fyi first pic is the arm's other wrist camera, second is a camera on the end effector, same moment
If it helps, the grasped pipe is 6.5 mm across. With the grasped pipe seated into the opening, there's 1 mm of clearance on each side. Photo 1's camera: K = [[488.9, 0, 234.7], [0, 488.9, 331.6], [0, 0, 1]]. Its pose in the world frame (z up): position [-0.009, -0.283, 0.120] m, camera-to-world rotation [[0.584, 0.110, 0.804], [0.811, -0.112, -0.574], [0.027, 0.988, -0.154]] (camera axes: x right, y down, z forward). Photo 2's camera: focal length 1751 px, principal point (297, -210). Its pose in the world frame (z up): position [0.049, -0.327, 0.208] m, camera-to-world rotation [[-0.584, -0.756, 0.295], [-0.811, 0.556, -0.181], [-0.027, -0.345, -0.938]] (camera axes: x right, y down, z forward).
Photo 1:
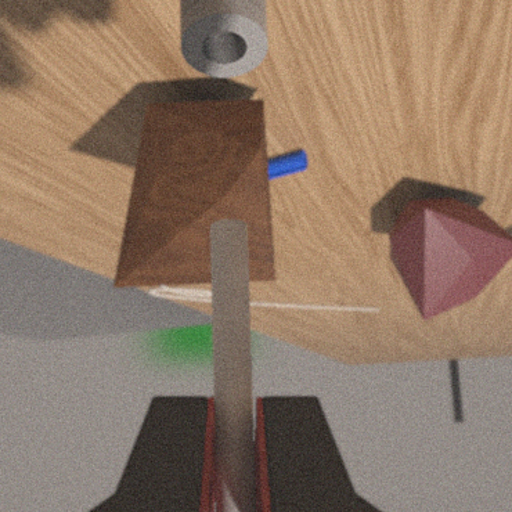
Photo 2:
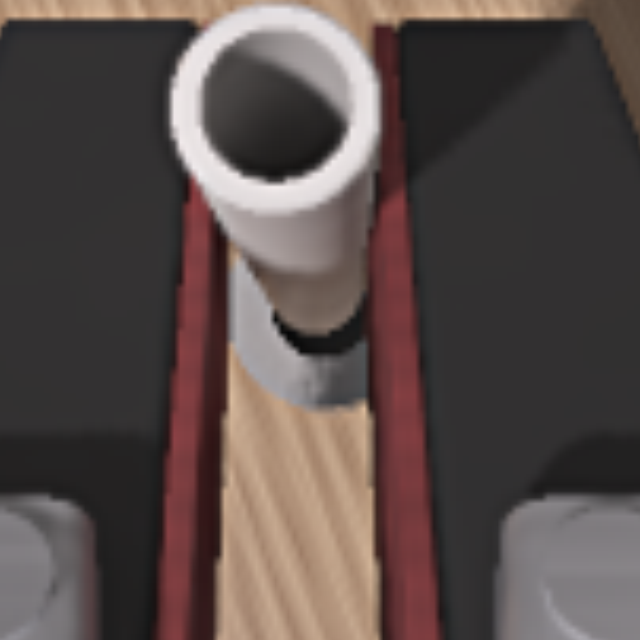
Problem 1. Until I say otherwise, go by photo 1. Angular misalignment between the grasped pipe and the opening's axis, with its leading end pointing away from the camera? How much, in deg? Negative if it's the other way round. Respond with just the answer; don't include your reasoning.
0
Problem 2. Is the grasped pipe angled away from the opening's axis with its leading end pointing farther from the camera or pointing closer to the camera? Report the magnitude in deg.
0°
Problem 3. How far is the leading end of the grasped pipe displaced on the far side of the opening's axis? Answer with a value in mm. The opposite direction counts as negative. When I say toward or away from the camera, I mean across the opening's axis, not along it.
-0.8
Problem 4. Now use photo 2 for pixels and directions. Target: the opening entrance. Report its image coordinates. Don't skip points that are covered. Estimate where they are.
(322, 306)
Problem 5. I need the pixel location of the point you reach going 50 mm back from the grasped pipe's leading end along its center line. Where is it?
(291, 177)
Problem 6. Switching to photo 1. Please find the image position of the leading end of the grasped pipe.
(228, 226)
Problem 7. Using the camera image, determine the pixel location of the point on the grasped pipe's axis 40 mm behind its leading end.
(235, 461)
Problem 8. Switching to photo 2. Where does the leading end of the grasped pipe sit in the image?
(314, 281)
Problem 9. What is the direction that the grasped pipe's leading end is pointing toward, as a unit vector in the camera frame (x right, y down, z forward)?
[0.03, 0.34, 0.94]
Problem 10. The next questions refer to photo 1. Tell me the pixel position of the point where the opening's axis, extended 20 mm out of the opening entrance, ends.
(226, 147)
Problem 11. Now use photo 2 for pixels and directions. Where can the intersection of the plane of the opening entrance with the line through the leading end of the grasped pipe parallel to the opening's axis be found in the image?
(322, 315)
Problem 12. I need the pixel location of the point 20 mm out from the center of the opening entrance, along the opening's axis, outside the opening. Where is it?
(318, 287)
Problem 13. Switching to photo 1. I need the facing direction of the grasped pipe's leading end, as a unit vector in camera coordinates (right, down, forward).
[-0.03, -0.99, 0.15]
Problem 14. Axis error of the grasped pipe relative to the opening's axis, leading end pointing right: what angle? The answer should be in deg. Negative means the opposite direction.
0
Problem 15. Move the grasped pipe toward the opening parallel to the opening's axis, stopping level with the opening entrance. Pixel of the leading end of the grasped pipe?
(224, 45)
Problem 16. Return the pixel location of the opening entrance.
(224, 48)
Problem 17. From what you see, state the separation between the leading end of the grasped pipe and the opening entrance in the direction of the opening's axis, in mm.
35.2 mm
